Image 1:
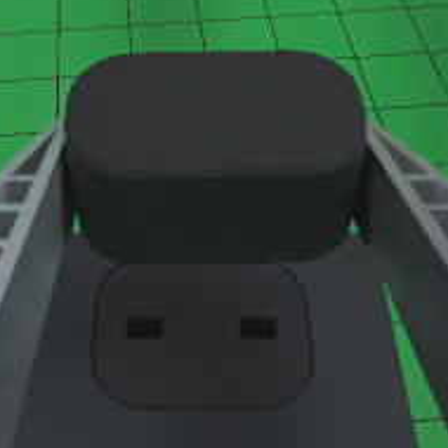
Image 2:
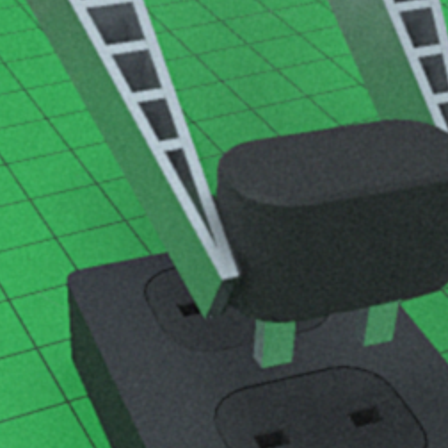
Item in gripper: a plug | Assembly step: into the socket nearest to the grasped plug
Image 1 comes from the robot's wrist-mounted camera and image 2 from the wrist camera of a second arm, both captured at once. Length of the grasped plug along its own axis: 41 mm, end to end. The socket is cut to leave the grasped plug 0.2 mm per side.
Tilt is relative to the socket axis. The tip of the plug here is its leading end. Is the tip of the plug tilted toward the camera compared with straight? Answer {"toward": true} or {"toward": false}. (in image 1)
{"toward": false}
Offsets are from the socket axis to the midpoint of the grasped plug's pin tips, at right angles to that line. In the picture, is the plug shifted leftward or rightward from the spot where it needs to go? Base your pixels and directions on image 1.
It's shifted rightward.
